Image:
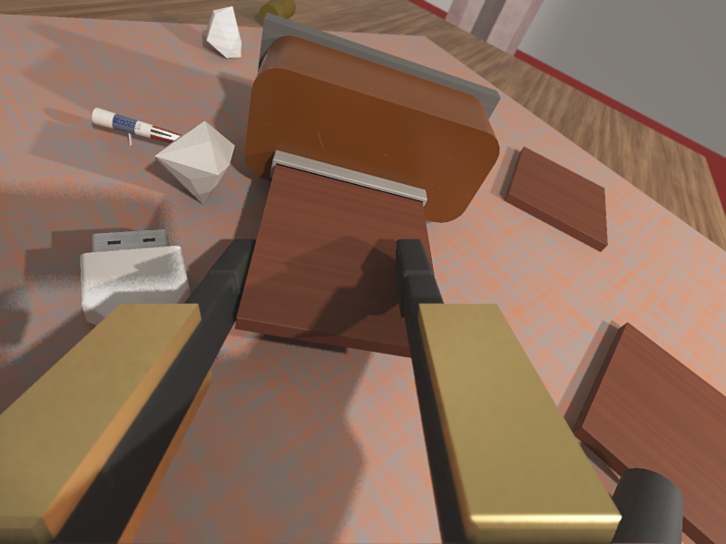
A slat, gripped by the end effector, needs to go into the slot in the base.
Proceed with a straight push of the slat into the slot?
Yes. It's lined up and straight, so push it straight in.
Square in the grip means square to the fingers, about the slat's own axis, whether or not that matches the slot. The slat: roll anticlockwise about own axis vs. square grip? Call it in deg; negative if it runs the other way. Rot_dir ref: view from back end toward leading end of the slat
-18
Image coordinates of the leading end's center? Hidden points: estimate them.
(350, 189)
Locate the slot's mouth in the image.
(350, 189)
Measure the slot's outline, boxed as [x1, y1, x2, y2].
[273, 163, 423, 212]
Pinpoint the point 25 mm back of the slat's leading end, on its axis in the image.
(349, 225)
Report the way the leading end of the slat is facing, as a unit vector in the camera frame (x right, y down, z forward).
[0.00, -0.73, 0.68]
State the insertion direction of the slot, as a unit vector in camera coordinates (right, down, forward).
[0.00, -0.73, 0.68]
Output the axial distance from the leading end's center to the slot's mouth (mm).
0.8
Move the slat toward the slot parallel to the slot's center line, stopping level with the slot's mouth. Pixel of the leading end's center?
(350, 188)
